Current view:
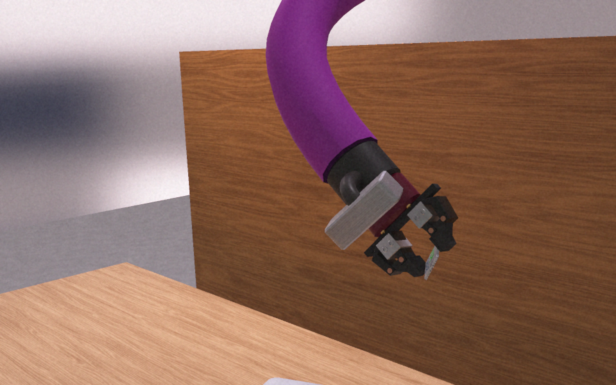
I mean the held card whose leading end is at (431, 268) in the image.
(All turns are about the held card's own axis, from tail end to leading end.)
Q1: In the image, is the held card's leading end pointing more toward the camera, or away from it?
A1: Toward
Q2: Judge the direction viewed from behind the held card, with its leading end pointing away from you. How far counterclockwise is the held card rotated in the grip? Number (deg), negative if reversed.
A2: -18
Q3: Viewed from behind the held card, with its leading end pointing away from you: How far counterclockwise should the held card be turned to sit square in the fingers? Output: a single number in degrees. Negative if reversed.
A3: +18
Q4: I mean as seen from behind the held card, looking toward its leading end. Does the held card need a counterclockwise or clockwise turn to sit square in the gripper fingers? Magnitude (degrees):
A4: Counterclockwise, 18 degrees
